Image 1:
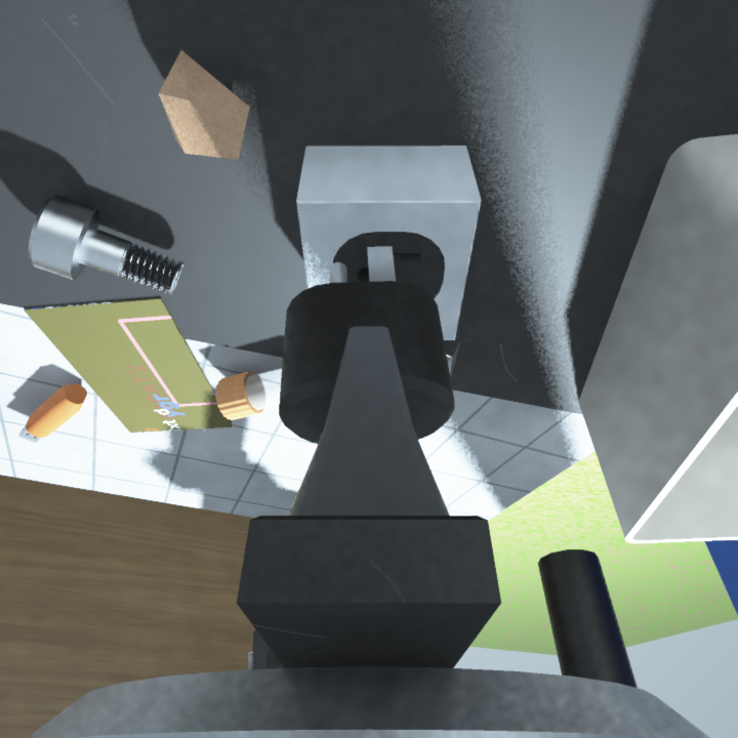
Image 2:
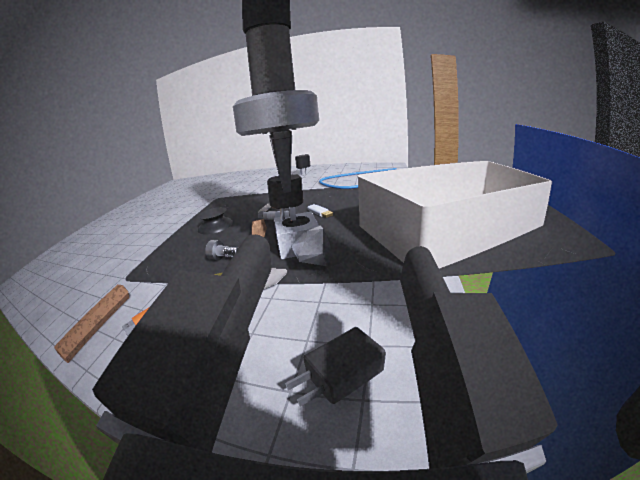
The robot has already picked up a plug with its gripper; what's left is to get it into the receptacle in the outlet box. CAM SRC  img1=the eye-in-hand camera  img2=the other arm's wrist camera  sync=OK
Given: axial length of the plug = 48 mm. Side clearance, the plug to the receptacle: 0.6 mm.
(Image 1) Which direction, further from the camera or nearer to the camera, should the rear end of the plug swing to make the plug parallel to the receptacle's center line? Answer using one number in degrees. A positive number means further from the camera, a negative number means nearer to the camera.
-3
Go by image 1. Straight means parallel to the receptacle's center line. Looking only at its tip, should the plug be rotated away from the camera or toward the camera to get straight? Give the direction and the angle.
Away from the camera, 3°
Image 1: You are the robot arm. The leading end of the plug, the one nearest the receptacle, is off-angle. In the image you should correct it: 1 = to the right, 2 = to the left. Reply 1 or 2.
1
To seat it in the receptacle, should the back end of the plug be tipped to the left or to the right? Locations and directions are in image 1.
left
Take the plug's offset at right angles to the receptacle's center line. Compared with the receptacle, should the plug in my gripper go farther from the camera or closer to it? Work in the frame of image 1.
It should go farther from the camera.
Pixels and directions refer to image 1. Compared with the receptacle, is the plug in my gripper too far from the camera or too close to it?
It's too close to the camera.
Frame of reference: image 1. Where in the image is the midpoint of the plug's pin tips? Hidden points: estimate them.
(360, 267)
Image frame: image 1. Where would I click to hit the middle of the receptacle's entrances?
(388, 275)
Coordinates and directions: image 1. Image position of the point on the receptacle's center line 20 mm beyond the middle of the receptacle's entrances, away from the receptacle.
(390, 326)
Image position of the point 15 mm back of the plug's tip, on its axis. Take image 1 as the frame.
(362, 307)
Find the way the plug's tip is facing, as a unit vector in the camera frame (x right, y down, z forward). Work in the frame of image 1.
[-0.04, -0.80, 0.60]
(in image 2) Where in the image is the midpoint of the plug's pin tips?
(288, 218)
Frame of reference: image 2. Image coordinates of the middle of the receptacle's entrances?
(295, 221)
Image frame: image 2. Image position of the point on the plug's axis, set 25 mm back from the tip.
(286, 197)
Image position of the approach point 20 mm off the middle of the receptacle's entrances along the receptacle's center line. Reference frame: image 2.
(293, 204)
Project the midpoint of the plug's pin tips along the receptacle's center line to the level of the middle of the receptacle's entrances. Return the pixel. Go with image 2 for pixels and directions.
(288, 220)
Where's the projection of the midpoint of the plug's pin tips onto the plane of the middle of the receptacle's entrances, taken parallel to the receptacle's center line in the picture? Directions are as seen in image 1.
(360, 261)
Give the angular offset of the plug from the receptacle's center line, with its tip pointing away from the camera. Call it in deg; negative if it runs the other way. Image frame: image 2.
+3
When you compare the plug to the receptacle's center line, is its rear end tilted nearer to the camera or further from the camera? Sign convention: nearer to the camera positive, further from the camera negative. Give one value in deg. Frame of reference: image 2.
+3
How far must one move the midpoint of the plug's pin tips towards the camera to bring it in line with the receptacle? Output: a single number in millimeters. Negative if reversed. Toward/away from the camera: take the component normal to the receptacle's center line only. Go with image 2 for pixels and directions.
+4.4
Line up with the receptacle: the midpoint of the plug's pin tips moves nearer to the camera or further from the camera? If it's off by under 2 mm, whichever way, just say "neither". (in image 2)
Nearer
